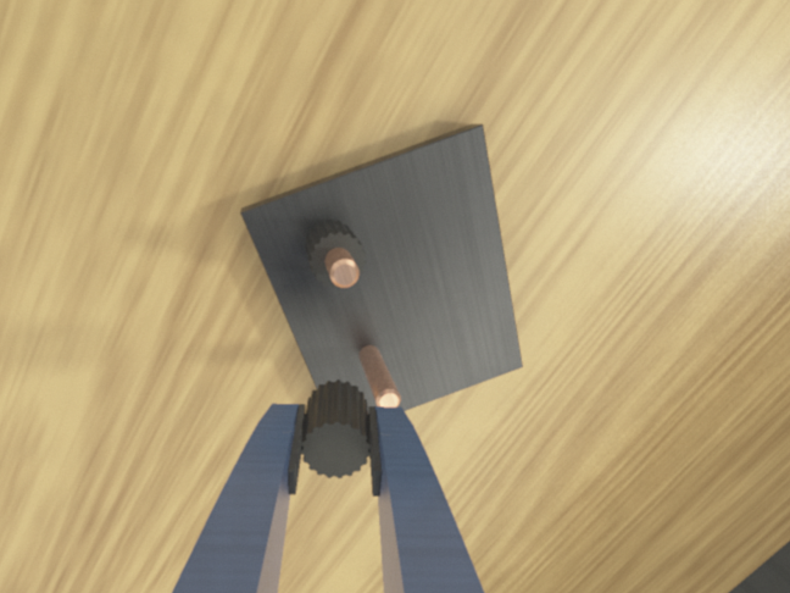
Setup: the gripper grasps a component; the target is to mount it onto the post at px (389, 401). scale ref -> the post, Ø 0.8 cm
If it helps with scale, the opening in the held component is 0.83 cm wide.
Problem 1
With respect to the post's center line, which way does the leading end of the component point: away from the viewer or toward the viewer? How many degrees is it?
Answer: Away, 3 deg

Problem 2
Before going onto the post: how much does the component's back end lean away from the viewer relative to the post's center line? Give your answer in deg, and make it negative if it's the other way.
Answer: -3

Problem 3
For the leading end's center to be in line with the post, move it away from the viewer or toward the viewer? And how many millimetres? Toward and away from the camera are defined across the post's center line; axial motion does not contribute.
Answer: Away, 12.1 mm

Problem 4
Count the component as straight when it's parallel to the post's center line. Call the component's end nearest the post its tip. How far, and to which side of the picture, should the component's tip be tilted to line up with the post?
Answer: 8° to the left

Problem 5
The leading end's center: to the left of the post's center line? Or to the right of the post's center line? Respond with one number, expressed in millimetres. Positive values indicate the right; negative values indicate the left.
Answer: -15.0

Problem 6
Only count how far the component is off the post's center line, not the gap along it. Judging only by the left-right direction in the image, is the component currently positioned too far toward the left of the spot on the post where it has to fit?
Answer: Yes
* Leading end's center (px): [337, 406]
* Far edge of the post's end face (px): [391, 409]
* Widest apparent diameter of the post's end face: 19 px
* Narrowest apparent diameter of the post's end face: 16 px
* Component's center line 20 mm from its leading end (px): [335, 451]
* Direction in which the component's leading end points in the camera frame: [-0.02, -0.43, 0.90]
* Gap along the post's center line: 10.8 mm
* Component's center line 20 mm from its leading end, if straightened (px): [348, 451]
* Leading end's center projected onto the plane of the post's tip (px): [332, 386]
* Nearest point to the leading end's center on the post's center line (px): [397, 421]
